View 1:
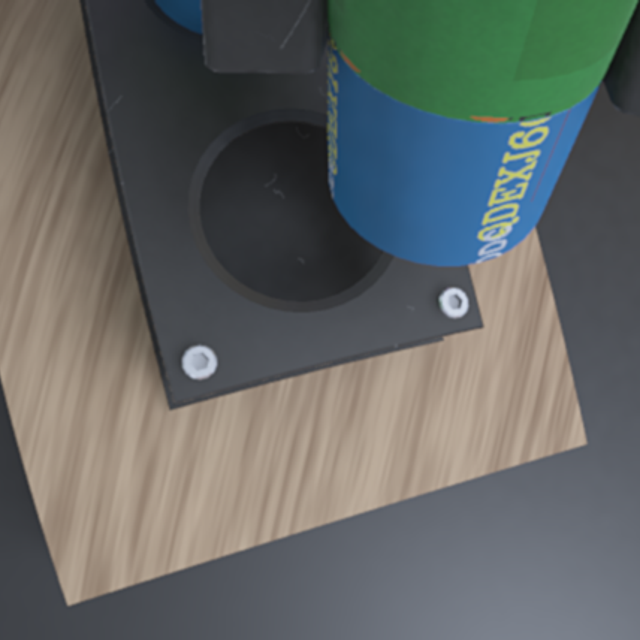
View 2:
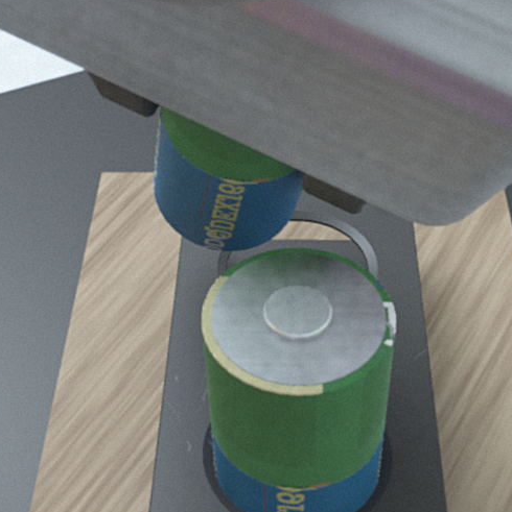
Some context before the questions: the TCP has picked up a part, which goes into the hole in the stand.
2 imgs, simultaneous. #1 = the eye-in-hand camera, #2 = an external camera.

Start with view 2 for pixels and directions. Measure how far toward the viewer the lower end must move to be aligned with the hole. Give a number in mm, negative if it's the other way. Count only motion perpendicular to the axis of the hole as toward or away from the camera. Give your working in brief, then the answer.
View 2: lower end at (225, 186), hole at (296, 265)
View 1: lower end at (438, 175), hole at (298, 206)
Let g be the gap along the axis, d the offset away from view 2's camera, and s the offset to the right in view 2
s ≈ -15.9 mm
In view 2 it looks 17.8 mm out along the axis: 0.69 g + 0.73 d + 0.04 s = 17.8
In view 1 it looks 16.2 mm out along the axis: 0.37 g - 0.6 d - 0.71 s = 16.2
Solving: g = 21.4 mm, d = 5.0 mm
Final answer: 5.0

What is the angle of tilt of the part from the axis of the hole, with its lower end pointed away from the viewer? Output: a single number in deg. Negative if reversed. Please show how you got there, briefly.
If it were straight, the part would be seen about 48° from end-on
It's seen about 29° from end-on
Its rear end leans 48 - 29 = 19° toward the viewer, so its lower end points away from the viewer
Final answer: 19

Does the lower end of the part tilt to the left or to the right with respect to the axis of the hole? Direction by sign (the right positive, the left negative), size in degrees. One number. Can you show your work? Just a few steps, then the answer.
Lower end at (225, 186)
10 mm back along its center line: (230, 164)
If it were straight, that would be at (223, 152)
The difference has a component of 7.2 px to the right
At about 4.58 px/mm, that's 7.2 / 4.58 = 1.6 mm
Its rear end leans asin(1.6 / 10) = 9° that way, so its lower end points to the left
Final answer: -9
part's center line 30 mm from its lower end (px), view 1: (468, 34)
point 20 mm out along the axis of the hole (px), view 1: (328, 166)
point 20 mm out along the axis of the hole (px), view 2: (297, 203)
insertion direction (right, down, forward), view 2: [0.08, 0.71, 0.70]
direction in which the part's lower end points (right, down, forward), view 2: [-0.07, 0.43, 0.90]
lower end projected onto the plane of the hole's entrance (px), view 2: (229, 251)
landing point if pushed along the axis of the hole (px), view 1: (391, 214)

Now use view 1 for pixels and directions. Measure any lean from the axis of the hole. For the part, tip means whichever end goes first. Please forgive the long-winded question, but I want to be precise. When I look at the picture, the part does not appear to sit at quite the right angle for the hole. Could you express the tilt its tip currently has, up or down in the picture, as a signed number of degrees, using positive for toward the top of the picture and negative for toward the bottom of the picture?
-16°

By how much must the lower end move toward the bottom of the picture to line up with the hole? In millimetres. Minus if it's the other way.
0.0
